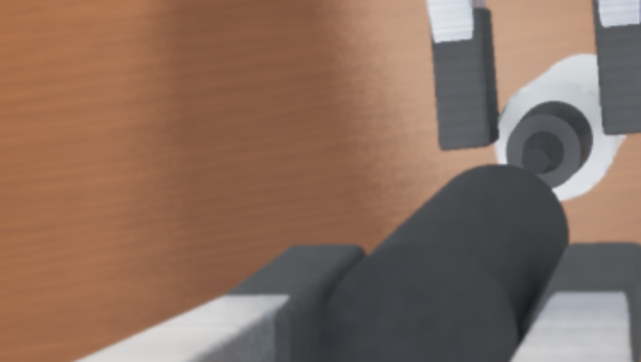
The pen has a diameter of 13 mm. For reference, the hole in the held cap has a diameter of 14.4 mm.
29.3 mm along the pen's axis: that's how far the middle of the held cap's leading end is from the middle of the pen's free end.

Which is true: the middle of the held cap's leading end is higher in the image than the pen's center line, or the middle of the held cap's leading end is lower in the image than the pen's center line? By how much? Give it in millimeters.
3.9 mm lower
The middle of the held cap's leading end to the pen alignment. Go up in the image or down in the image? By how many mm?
3.9 mm up
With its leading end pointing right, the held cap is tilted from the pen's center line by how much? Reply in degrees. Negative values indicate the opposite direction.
0
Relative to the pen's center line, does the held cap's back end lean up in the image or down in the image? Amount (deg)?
1 degree down
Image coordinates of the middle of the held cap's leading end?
(496, 236)
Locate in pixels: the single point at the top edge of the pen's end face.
(535, 148)
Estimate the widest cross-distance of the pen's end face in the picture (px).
26
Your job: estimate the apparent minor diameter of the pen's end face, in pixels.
26
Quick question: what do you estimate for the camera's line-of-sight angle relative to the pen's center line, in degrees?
13
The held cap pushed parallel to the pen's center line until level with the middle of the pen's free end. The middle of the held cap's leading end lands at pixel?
(534, 188)
